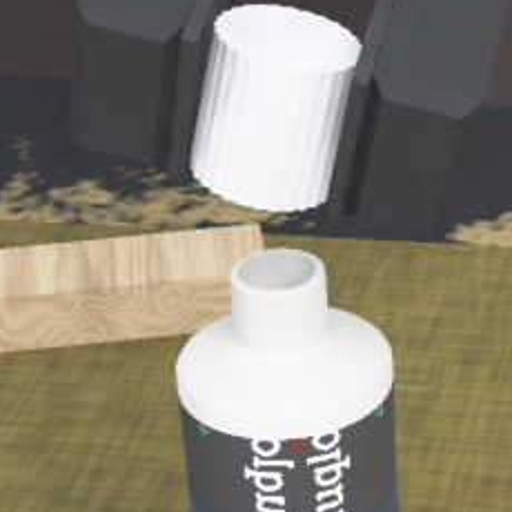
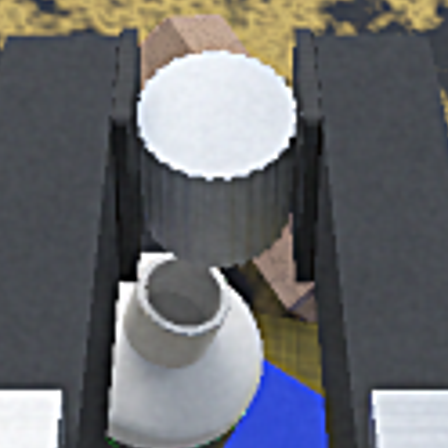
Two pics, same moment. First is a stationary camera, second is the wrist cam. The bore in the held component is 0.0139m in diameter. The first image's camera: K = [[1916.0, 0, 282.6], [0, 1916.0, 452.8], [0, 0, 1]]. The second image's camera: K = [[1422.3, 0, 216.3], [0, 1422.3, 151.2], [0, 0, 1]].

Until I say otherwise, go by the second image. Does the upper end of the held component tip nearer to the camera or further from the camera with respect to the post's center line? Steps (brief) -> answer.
Bottom at [216, 205]
10 mm back along its center line: [216, 158]
If it were straight, that would be at [237, 159]
The difference has a component of 6.2 px nearer to the camera
At about 6.45 px/mm, that's 6.2 / 6.45 = 1.0 mm
Its upper end leans asin(1.0 / 10) = 6° that way, so its bottom points further from the camera
Answer: nearer
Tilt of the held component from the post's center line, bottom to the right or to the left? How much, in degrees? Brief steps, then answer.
Bottom at [216, 205]
10 mm back along its center line: [216, 158]
If it were straight, that would be at [237, 159]
The difference has a component of 19.2 px to the left
At about 8.33 px/mm, that's 19.2 / 8.33 = 2.3 mm
Its upper end leans asin(2.3 / 10) = 13° that way, so its bottom points to the right
Answer: right, 13 degrees
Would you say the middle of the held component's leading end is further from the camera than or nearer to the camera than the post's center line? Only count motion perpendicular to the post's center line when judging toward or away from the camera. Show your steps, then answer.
The second image: bottom at [216, 205], post at [184, 292]
The first image: bottom at [261, 174], post at [277, 270]
Let g be the gap along the axis, d the offset away from the second image's camera, and s the offset to the right in the second image
s ≈ -0.8 mm
In the second image it looks 11.6 mm out along the axis: 0.56 g + 0.83 d = 11.6
In the first image it looks 12.4 mm out along the axis: 0.88 g - 0.4 d + 0.26 s = 12.4
Solving: g = 15.8 mm, d = 3.3 mm
Answer: further
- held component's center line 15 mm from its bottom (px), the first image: [283, 67]
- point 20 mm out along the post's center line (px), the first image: [267, 132]
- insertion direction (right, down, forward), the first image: [0.06, 0.83, 0.56]
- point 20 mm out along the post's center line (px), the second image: [222, 208]
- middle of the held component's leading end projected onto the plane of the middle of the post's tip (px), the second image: [187, 270]
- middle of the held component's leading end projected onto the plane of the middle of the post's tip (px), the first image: [269, 282]
